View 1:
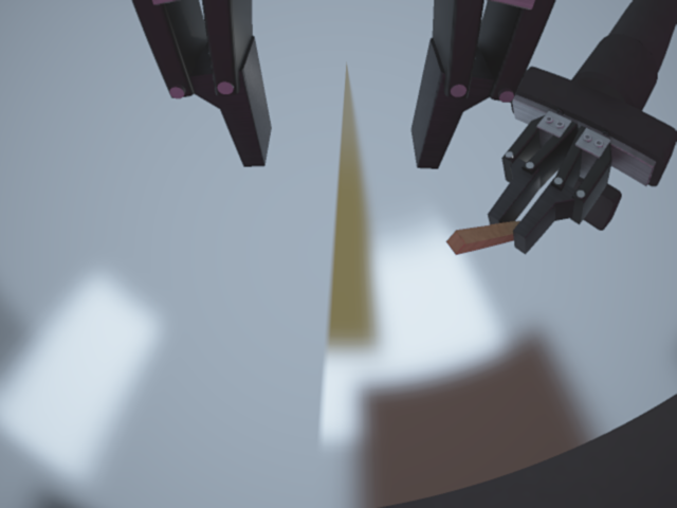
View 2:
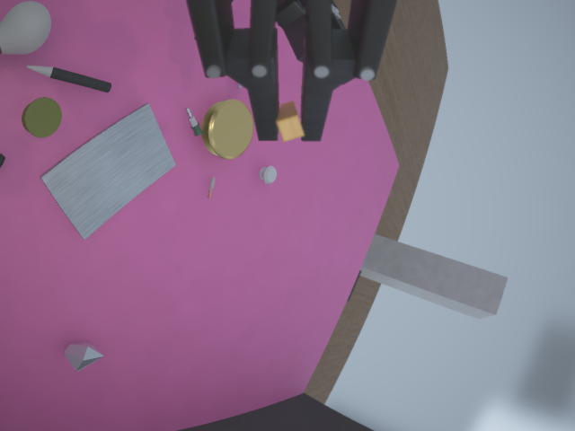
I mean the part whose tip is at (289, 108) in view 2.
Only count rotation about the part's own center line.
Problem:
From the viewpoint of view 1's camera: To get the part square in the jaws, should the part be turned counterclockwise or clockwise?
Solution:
counterclockwise
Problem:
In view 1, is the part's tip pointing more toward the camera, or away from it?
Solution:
toward
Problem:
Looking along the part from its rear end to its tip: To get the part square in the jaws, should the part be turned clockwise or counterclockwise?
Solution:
clockwise
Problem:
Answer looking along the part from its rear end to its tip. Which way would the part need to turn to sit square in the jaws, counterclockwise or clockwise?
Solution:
clockwise
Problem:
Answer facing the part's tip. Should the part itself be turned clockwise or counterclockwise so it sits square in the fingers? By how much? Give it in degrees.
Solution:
18.6° counterclockwise
